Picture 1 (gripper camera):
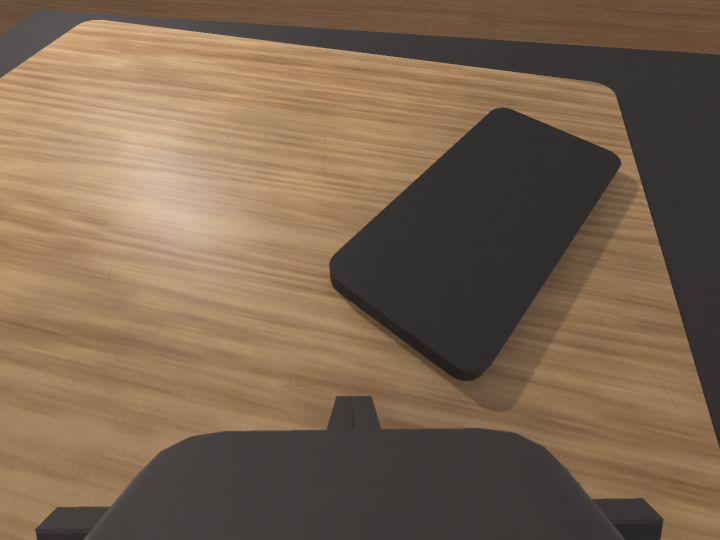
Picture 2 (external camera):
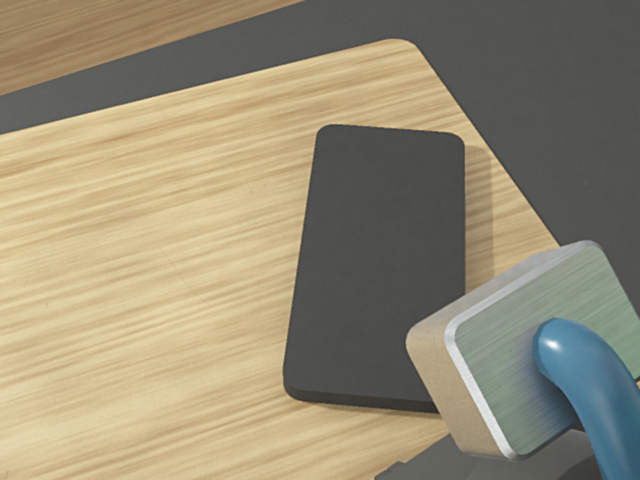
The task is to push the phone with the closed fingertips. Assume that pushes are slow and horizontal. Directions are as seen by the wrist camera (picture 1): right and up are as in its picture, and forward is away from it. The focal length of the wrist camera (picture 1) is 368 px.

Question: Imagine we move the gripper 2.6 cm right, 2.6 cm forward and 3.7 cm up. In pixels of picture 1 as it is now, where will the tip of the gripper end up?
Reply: [420, 292]

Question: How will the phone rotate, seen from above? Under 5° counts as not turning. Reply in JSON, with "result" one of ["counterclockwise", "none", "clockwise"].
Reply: {"result": "none"}

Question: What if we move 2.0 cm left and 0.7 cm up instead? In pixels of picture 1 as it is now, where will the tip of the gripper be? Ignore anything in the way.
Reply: [293, 393]

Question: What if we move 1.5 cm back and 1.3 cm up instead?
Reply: [352, 387]

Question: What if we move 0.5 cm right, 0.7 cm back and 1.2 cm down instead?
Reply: [369, 461]

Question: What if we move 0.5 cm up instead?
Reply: [353, 398]

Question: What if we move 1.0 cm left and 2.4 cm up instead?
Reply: [324, 339]
